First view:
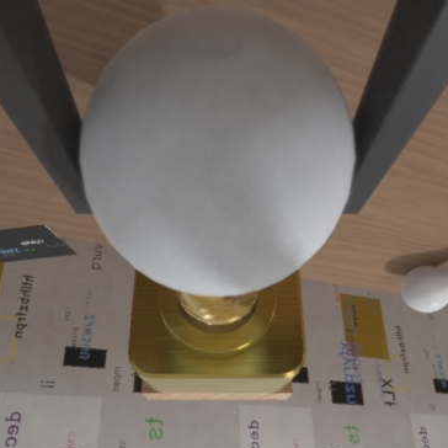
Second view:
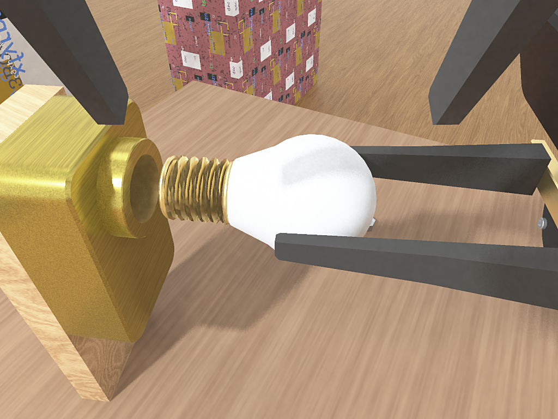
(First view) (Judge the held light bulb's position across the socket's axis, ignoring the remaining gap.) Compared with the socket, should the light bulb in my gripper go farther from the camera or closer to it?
It should go farther from the camera.
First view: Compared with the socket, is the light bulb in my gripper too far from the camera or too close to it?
It's too close to the camera.
